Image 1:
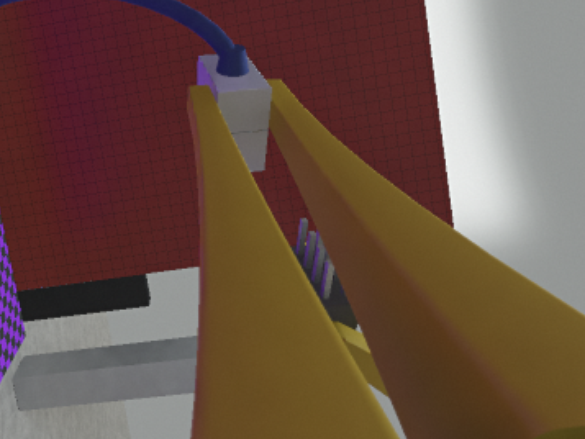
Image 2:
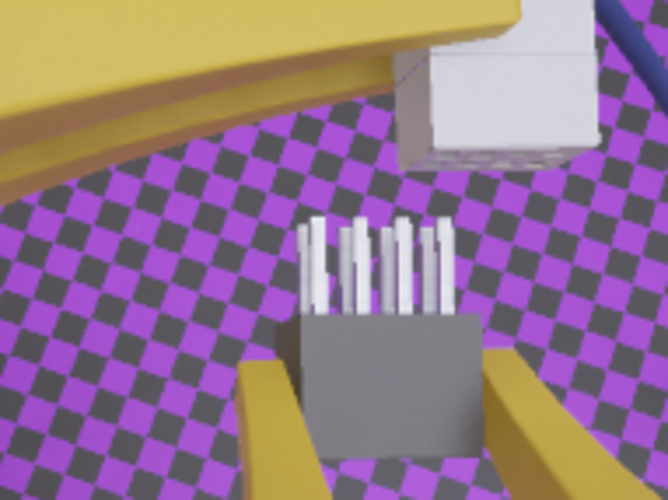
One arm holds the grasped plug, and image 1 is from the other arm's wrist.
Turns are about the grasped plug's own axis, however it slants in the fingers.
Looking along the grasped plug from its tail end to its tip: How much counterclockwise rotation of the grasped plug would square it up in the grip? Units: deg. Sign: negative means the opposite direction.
5
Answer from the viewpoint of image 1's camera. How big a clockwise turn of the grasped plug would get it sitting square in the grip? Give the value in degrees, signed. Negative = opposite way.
5
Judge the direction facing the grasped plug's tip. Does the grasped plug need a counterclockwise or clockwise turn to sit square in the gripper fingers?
Clockwise
